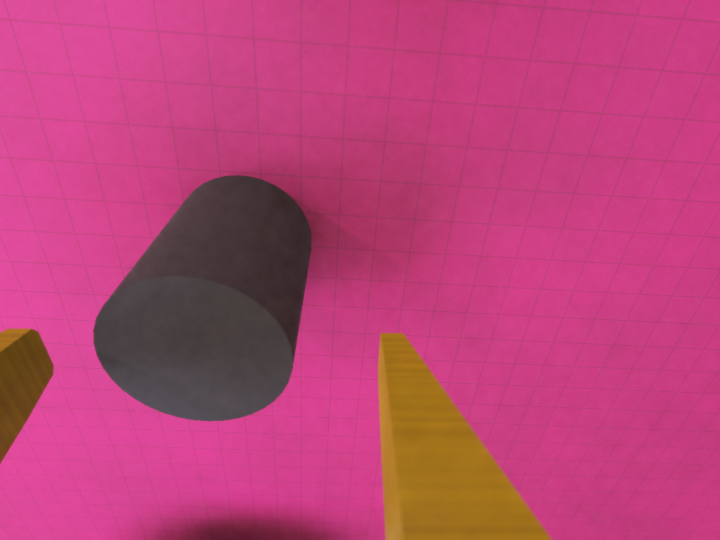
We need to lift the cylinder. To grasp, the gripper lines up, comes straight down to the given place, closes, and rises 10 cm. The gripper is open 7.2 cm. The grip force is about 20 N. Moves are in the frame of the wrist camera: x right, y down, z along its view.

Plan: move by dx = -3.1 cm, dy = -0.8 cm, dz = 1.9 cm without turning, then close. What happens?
A finger hits the cylinder on the way in.
